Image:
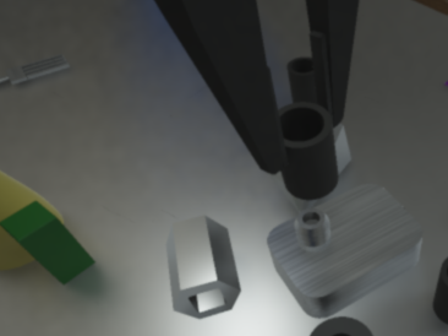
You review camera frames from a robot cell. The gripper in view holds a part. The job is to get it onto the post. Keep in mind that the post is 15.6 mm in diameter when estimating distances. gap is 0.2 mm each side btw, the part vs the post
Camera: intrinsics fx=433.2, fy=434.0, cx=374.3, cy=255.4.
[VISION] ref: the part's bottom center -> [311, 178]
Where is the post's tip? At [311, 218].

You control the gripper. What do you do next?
Swing the part's tail end 2 degrees right and 6 degrees away from the camera, pivoting on its bottom. Move the part 2.5 mm left and 2.8 mm away from the camera. Then slide it straight on.
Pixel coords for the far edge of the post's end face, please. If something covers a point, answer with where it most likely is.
[309, 208]
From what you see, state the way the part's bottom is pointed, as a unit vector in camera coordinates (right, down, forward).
[0.01, 0.50, 0.87]
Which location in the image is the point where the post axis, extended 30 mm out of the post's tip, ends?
[302, 166]
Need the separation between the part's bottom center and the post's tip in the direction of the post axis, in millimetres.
25.7
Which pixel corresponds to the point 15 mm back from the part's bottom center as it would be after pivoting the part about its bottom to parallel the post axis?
[307, 147]
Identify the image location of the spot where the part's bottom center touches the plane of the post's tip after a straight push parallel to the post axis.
[317, 222]
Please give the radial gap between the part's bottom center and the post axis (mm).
3.8
